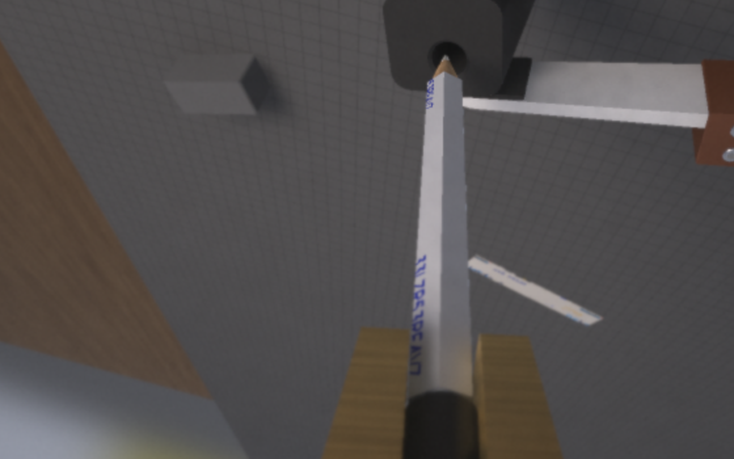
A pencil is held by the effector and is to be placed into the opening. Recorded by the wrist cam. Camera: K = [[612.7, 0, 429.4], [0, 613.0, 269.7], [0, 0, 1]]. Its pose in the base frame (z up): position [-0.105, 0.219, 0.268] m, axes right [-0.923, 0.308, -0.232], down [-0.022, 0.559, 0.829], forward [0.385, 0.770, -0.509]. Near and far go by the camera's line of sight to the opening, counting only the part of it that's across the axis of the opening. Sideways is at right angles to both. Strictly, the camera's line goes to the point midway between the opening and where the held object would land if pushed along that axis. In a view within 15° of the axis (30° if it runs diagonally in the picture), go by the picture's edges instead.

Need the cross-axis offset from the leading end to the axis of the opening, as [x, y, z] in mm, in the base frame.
[1.1, 3.0, 0.6]

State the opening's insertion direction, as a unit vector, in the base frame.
[0.00, 0.18, -0.98]

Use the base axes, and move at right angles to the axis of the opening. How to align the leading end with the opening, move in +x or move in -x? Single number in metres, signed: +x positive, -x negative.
0.0011

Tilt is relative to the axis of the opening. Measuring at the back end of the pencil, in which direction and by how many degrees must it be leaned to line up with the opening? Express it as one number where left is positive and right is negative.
+10.7°

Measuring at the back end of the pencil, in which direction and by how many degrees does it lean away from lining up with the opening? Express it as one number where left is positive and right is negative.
-10.7°

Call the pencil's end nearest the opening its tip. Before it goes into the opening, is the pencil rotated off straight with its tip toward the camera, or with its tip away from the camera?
It's rotated with its tip away from the camera.

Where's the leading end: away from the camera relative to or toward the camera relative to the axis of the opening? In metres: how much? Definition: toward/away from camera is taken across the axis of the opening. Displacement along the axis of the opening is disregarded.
0.0031 m toward

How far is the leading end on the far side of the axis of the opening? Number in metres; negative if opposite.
-0.0031

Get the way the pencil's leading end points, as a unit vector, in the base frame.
[0.28, 0.21, -0.94]

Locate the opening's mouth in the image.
(448, 60)

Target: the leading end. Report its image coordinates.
(445, 57)

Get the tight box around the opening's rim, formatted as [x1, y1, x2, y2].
[430, 43, 466, 77]

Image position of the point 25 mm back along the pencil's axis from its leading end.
(445, 98)

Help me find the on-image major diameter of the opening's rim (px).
37

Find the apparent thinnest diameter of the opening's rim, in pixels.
32

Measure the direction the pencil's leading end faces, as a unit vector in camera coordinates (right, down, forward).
[0.02, -0.66, 0.75]

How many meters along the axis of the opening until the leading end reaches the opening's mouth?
0.0041 m

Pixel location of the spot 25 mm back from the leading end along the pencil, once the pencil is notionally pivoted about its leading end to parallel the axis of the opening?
(419, 106)

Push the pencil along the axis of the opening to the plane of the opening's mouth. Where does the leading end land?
(449, 50)

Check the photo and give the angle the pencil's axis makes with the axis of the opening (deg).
16.3
